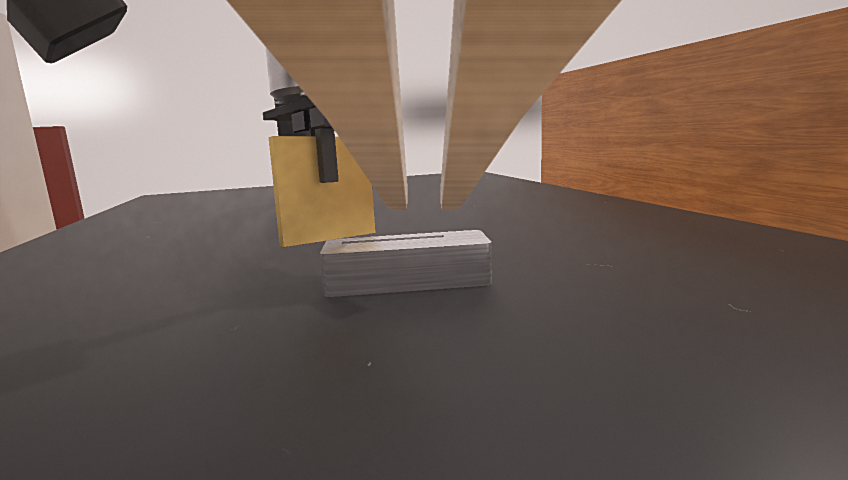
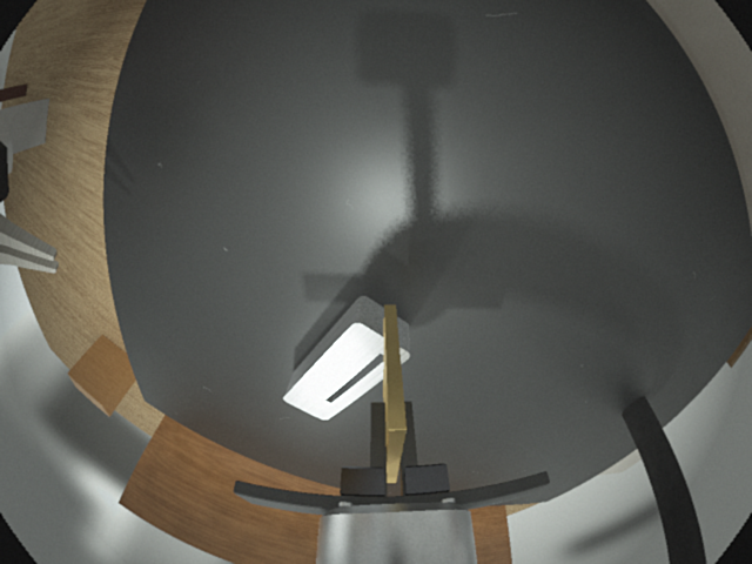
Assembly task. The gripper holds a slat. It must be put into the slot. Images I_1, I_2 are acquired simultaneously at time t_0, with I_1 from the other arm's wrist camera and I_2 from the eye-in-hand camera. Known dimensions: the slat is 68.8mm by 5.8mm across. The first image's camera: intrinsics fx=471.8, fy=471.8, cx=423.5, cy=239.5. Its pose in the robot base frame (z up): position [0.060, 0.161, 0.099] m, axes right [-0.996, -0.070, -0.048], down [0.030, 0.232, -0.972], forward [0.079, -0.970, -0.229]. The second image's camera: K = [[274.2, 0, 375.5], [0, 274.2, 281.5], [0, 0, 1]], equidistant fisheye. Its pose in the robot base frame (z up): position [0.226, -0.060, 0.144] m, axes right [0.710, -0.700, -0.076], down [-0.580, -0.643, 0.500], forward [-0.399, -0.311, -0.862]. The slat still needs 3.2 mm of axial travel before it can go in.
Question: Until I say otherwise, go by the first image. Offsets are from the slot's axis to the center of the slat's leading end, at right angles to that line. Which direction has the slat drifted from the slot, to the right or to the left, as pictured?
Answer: It has drifted to the left.
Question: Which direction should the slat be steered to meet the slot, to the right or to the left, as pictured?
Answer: It should be steered to the right.
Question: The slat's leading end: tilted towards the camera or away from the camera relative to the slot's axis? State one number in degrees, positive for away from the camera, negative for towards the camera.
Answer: -5
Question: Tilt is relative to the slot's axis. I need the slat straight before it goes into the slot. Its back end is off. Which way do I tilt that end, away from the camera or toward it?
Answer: Toward the camera.
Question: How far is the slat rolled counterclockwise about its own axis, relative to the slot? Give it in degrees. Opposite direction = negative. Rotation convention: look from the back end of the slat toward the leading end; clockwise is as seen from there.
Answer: 37
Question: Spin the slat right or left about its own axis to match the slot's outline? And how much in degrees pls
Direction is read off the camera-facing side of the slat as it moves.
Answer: Left, 37°
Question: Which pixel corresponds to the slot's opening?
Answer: [393, 239]
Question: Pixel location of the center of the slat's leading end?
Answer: [330, 239]
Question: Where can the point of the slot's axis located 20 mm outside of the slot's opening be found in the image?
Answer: [391, 210]
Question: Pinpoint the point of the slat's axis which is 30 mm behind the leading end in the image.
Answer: [326, 194]
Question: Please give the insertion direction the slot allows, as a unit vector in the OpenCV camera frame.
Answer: [0.05, 0.97, 0.23]
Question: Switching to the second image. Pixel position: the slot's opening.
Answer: [352, 381]
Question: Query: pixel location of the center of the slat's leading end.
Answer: [388, 351]
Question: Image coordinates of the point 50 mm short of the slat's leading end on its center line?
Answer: [391, 430]
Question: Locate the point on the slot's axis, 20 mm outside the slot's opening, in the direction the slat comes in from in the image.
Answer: [348, 405]
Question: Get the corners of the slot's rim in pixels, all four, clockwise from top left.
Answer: [324, 400], [380, 352], [388, 357], [331, 403]
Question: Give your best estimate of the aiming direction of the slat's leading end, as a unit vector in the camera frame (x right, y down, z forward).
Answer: [0.00, -0.54, 0.84]
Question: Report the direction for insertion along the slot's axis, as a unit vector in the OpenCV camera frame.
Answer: [0.08, -0.50, 0.86]
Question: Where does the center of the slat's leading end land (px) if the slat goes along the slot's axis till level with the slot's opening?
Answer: [388, 347]
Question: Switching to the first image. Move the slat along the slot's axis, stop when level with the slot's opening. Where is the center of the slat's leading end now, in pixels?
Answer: [331, 244]
